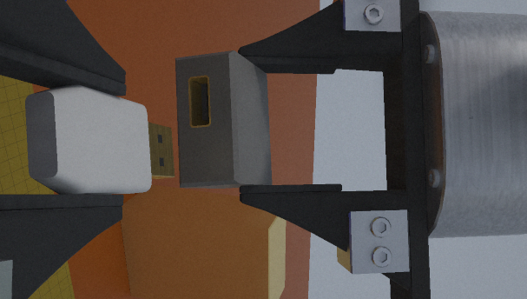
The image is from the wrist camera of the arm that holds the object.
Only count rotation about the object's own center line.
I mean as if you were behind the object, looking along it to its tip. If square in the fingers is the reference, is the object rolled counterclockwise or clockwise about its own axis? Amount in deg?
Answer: 5.2° counterclockwise
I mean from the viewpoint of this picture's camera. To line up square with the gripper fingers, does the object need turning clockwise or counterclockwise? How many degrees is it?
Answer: 5.2° clockwise
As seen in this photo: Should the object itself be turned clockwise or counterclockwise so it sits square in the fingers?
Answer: clockwise
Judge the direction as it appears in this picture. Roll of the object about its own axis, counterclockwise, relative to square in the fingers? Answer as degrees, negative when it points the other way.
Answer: 5.2
